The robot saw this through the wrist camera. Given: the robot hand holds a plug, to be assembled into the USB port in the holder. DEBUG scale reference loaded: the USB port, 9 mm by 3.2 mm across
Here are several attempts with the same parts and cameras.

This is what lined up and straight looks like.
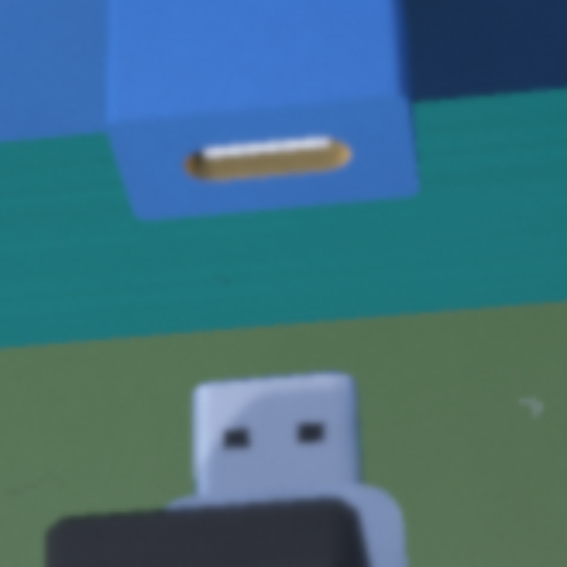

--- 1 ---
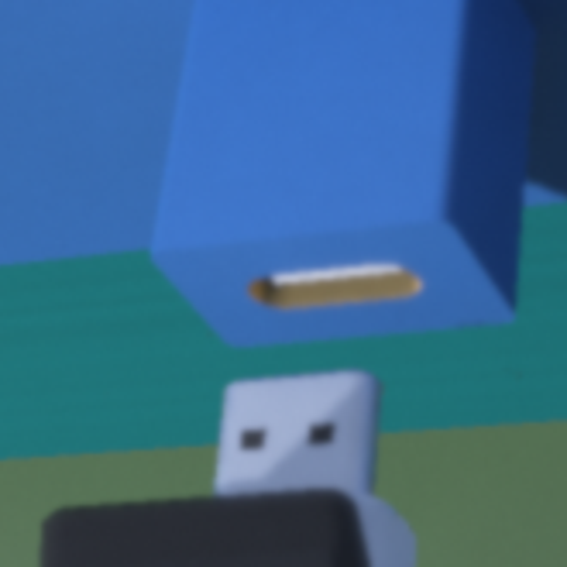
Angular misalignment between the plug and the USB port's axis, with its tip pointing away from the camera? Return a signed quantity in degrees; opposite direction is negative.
-3
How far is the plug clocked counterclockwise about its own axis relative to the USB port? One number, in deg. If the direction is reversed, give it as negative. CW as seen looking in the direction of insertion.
1

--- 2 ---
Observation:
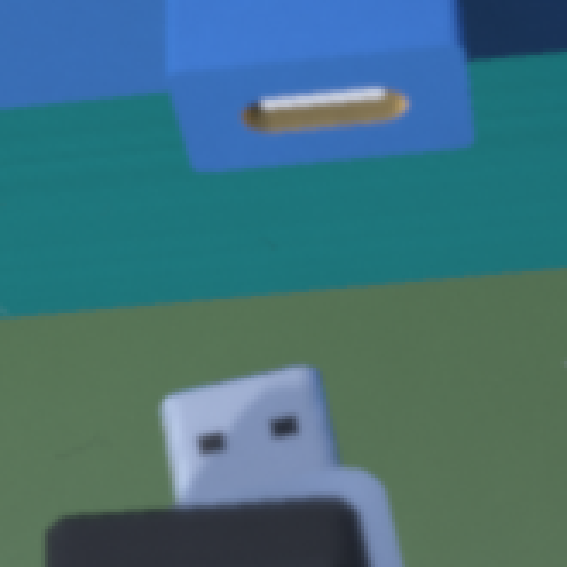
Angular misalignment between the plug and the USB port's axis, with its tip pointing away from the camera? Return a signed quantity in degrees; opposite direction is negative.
2
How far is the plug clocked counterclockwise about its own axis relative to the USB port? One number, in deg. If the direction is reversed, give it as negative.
0

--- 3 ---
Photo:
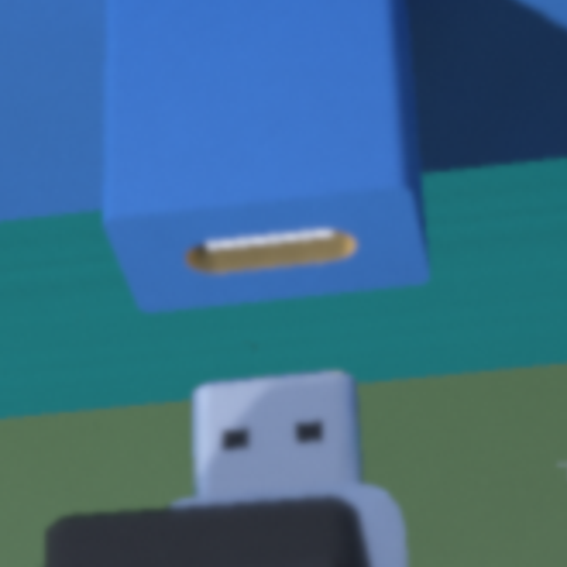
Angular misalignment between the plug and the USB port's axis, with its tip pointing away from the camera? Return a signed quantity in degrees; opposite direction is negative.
0
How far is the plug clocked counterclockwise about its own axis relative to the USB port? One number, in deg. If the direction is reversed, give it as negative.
0

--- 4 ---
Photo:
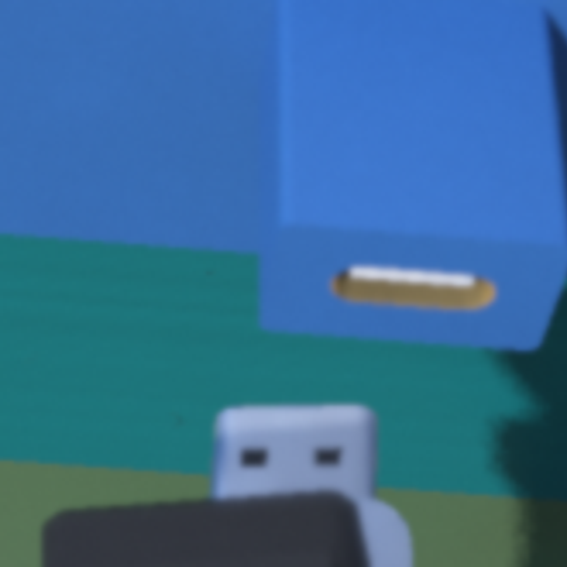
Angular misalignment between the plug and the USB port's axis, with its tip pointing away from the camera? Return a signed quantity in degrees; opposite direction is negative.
5
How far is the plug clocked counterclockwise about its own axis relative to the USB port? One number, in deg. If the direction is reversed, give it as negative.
15

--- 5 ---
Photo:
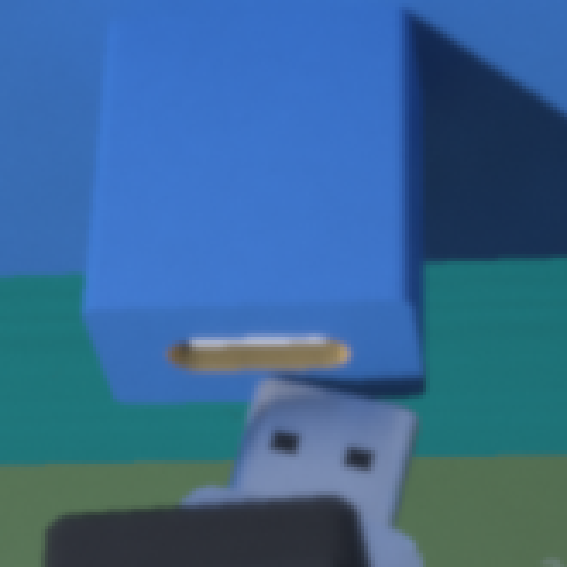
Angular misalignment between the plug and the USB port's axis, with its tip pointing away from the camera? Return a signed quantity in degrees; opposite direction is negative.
-2
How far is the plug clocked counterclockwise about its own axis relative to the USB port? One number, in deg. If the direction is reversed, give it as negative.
-4

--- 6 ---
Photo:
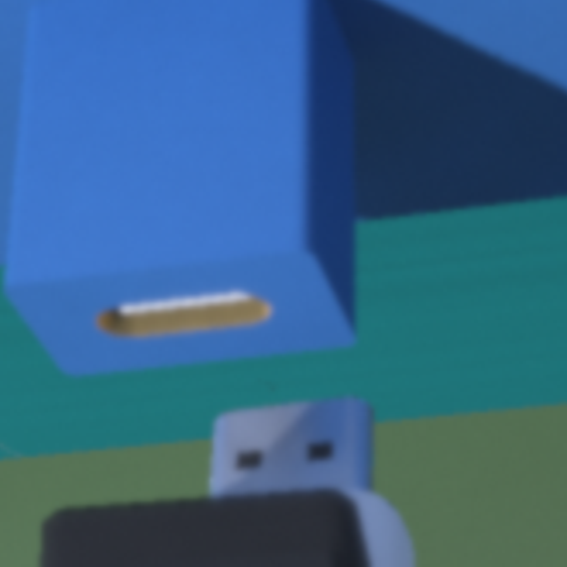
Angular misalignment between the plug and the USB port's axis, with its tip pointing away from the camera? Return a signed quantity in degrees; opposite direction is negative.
10
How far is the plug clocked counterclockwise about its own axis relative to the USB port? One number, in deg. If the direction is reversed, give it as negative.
1
